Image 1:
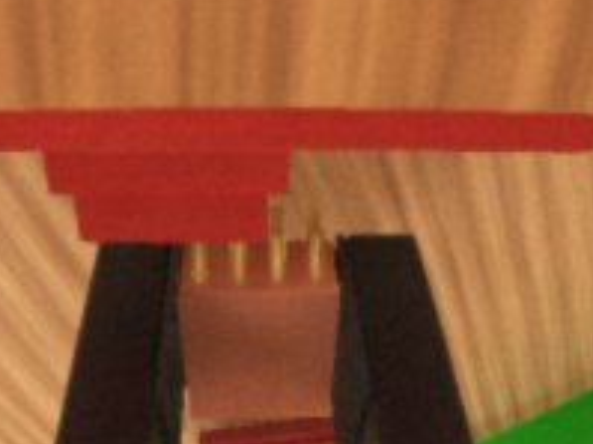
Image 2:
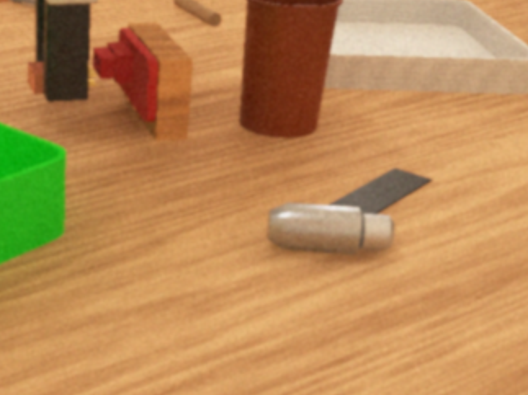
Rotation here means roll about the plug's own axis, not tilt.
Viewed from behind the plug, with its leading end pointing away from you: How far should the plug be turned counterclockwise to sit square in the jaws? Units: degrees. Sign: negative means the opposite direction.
0
